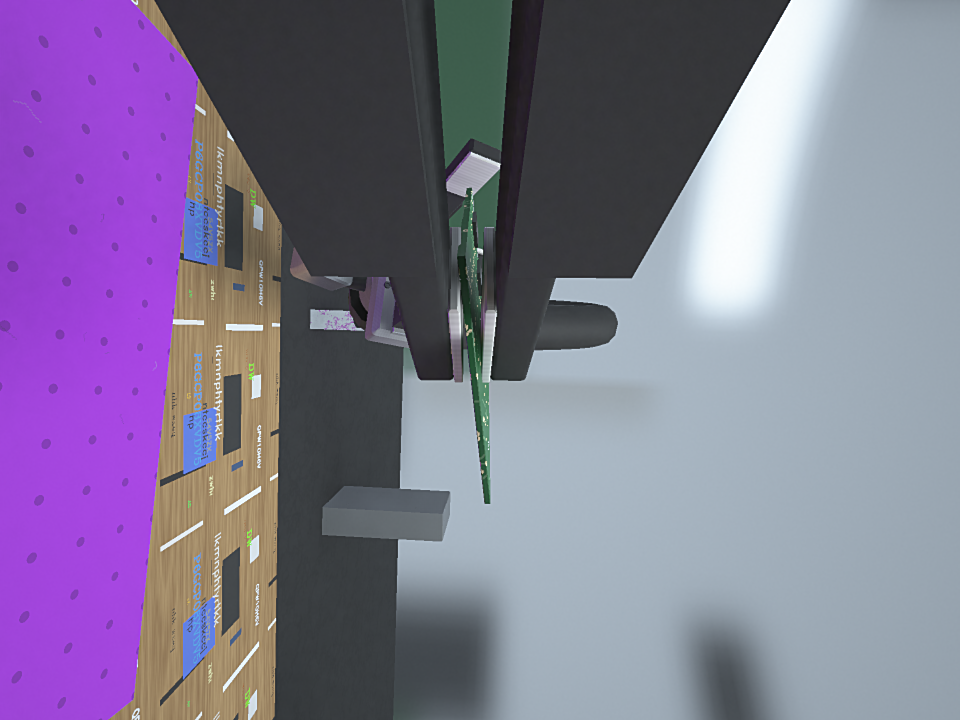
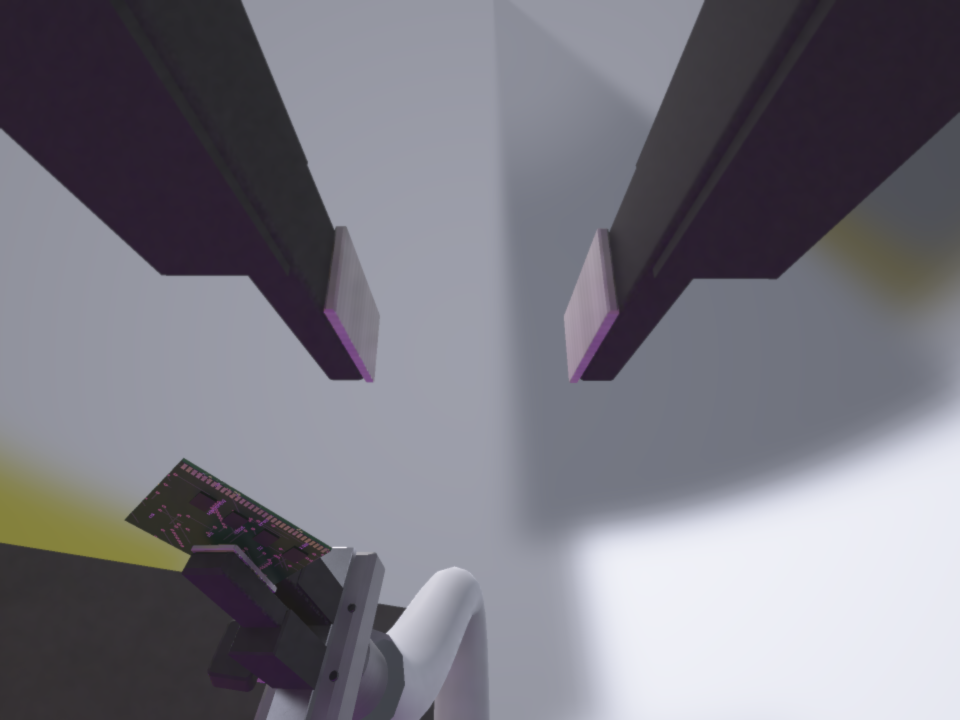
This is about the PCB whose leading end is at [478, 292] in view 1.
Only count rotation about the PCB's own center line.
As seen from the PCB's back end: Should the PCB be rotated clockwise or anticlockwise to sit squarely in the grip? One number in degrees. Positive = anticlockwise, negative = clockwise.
-5
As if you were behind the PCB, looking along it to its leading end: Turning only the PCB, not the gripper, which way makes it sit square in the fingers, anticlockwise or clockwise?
Clockwise
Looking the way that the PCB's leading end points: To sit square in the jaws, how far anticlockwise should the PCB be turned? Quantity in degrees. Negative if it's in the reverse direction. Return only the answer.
-5
